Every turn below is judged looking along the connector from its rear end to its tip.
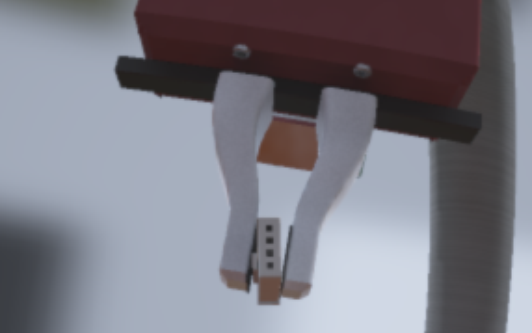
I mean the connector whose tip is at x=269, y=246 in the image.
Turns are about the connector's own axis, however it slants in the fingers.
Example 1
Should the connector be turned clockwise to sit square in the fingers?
No
